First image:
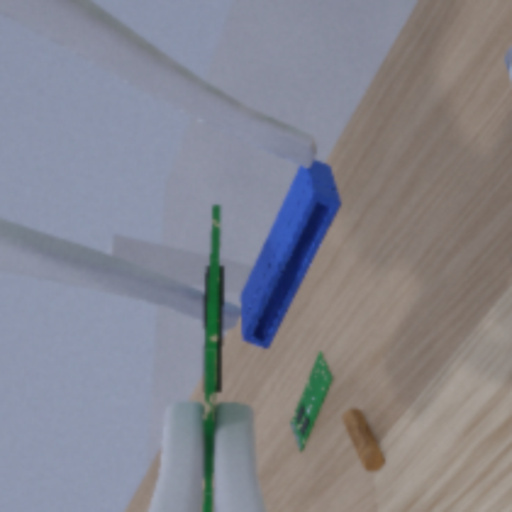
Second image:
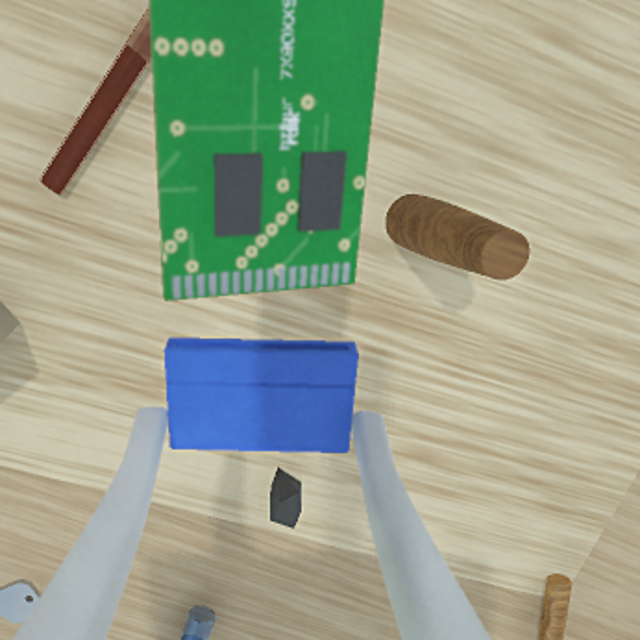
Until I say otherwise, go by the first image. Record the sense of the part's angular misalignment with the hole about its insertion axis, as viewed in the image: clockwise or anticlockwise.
anticlockwise

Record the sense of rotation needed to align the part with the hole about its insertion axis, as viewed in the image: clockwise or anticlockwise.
clockwise

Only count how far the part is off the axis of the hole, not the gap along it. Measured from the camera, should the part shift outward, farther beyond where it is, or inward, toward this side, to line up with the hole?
Outward

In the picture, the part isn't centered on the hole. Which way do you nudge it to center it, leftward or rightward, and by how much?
Rightward, 16 mm

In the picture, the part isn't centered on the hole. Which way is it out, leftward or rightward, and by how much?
Leftward, 16 mm
